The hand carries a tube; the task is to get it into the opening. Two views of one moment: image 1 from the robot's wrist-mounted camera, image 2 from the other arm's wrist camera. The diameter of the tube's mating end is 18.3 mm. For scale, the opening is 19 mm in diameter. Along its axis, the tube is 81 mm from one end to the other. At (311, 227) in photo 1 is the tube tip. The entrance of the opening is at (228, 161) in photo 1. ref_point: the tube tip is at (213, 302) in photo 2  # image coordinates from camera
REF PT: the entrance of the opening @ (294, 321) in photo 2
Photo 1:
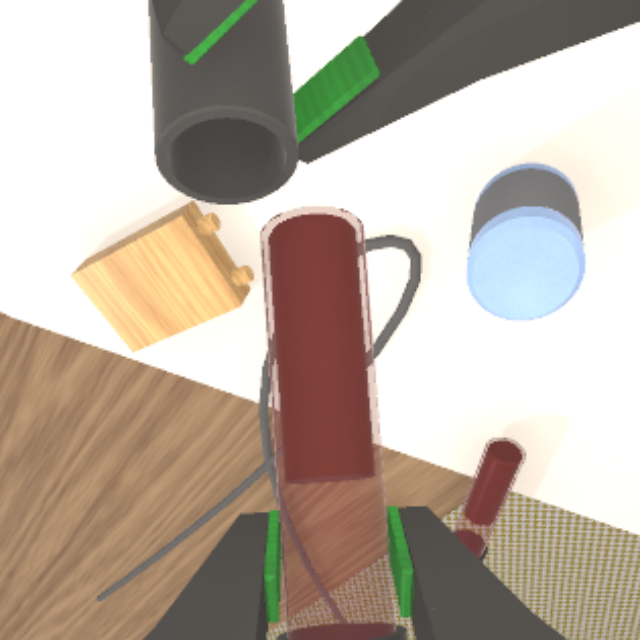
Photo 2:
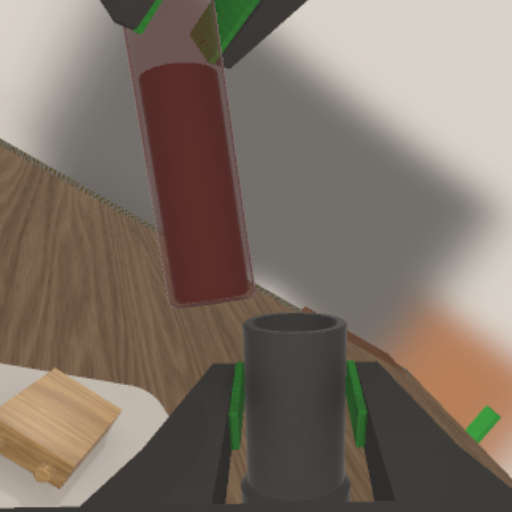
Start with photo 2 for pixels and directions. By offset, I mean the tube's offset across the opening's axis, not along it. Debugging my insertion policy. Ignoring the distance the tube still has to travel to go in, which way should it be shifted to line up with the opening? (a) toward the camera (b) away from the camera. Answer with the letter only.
b
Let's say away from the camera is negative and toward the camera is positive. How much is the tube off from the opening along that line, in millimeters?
+3.1 mm
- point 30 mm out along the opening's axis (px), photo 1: (240, 332)
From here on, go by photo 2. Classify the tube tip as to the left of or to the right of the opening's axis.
left
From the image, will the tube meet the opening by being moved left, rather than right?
No
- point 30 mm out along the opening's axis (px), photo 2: (293, 179)
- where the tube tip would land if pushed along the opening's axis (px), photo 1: (308, 201)
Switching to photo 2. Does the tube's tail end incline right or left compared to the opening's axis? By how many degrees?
left, 7°
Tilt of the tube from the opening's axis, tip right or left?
right
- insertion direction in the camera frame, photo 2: [0.01, 0.97, 0.24]
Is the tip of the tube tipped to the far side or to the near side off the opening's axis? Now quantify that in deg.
near side, 7°
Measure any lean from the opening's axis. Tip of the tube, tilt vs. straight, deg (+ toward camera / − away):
7°
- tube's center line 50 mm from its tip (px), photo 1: (332, 509)
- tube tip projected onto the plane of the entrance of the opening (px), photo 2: (214, 326)
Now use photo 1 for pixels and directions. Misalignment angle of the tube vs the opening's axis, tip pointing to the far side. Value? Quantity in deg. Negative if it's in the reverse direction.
-9
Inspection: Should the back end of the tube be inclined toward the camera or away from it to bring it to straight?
The back end should be inclined 9° toward the camera.
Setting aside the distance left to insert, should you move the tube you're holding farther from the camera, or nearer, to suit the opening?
Nearer
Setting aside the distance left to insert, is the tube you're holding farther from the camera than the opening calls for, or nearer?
Farther
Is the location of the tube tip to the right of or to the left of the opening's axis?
right
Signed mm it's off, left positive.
-13.0 mm
